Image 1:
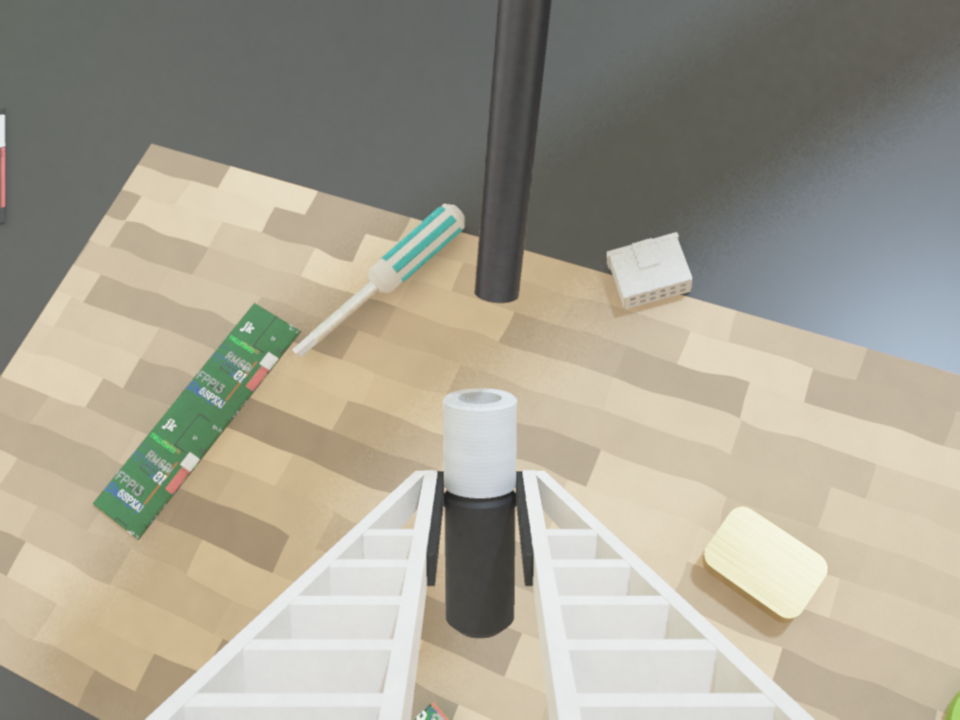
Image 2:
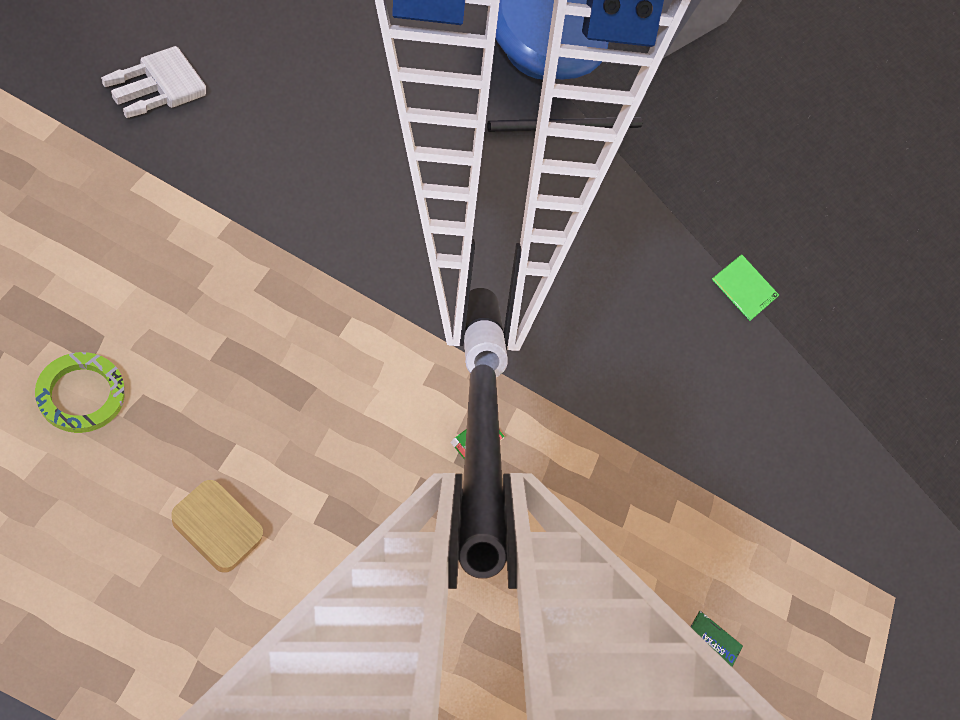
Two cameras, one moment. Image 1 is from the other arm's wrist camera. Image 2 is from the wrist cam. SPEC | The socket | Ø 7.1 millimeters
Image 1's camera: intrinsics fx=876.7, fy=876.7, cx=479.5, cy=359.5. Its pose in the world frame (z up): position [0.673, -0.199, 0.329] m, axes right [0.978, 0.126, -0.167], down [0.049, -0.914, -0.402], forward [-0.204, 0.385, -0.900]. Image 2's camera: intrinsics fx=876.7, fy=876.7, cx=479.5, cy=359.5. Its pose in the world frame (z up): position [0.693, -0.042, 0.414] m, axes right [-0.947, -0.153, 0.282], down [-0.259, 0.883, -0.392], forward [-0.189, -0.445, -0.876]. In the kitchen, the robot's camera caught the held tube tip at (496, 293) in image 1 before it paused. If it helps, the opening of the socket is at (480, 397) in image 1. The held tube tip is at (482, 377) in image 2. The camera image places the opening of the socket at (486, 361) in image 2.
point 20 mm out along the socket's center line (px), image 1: (480, 272)
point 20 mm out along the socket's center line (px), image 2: (491, 398)
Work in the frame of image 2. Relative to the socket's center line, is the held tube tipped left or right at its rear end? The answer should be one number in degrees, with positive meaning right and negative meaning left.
-1
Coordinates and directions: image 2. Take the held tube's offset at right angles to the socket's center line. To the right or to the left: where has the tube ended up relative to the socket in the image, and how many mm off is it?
To the left, 1.5 mm
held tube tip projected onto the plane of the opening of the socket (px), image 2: (479, 346)
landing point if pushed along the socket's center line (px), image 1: (496, 406)
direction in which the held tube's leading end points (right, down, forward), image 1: [-0.08, 0.87, 0.48]
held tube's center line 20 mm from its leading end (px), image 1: (509, 162)
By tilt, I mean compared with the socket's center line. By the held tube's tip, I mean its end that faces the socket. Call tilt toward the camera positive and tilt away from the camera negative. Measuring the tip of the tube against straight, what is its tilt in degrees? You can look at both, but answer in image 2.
-16°
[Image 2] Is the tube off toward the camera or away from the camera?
toward the camera
